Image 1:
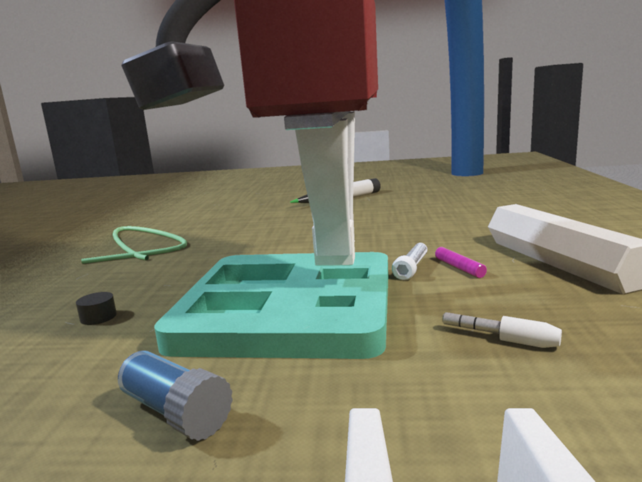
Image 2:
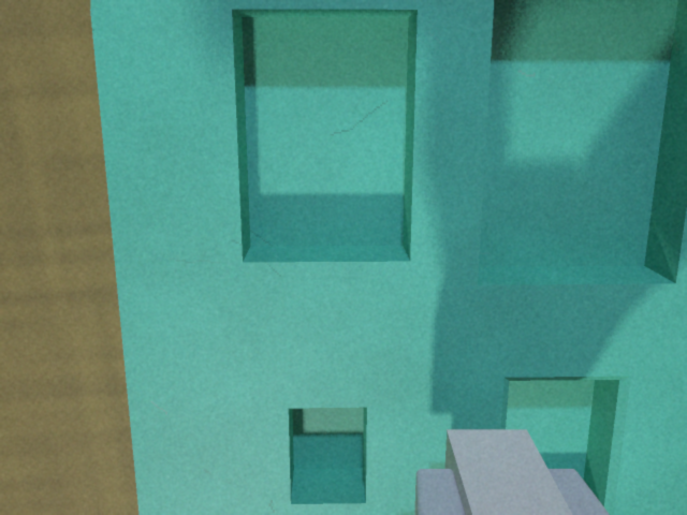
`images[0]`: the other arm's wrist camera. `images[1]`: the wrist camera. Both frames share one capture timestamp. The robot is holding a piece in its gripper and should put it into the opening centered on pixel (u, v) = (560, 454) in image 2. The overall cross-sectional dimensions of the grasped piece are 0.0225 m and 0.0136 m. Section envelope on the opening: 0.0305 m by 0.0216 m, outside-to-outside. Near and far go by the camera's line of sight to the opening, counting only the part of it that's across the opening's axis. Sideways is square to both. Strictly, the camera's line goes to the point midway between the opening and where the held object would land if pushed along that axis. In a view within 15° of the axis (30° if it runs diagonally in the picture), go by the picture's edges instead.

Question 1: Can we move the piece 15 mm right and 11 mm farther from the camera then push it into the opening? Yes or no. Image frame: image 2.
Yes. It's already straight, so go ahead.

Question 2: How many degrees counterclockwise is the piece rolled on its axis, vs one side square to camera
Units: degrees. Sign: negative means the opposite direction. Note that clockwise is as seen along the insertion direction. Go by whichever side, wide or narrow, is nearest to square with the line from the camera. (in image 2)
-20
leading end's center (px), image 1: (335, 262)
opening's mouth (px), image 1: (344, 271)
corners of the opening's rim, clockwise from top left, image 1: (322, 266), (368, 265), (366, 277), (318, 278)
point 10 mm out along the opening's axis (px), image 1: (343, 257)
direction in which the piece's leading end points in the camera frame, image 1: [0.07, 0.95, 0.31]
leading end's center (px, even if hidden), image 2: (481, 484)
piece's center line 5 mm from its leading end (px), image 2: (488, 502)
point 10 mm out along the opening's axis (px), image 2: (579, 484)
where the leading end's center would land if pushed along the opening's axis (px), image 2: (466, 443)
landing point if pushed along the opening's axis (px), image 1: (336, 282)

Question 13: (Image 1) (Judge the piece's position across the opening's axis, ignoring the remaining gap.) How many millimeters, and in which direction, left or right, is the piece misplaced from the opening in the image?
5 mm, left
